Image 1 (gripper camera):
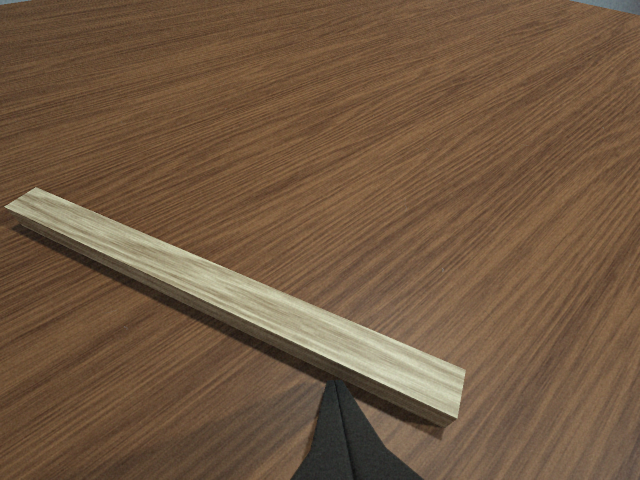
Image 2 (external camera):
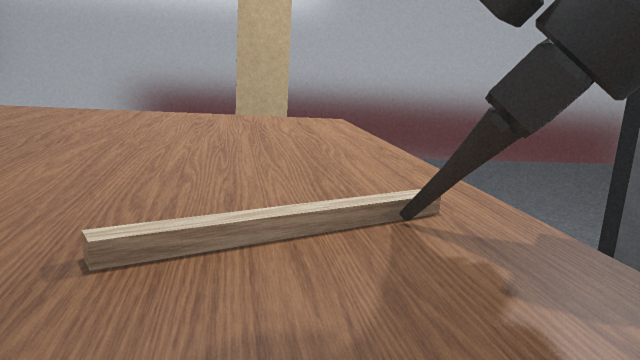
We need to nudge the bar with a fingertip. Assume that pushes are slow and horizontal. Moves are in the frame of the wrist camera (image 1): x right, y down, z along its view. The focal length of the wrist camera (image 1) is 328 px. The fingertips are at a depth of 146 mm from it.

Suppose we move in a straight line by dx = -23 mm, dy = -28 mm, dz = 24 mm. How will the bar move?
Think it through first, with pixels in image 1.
The push goes from (334, 389) to (288, 314).
In image 1, it goes mostly up.
The center of mass is at (197, 282). Projected to the push's height, it's at (199, 286).
The push's line passes right of the center of mass.
Pushing up, right of the center of mass, turns it counterclockwise.
Answer: It slides, and turns counterclockwise by about 10° (seen from above).

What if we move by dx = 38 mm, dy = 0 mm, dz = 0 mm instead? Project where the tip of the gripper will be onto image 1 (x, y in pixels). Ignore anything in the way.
(419, 389)

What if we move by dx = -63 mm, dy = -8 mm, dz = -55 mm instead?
(115, 451)
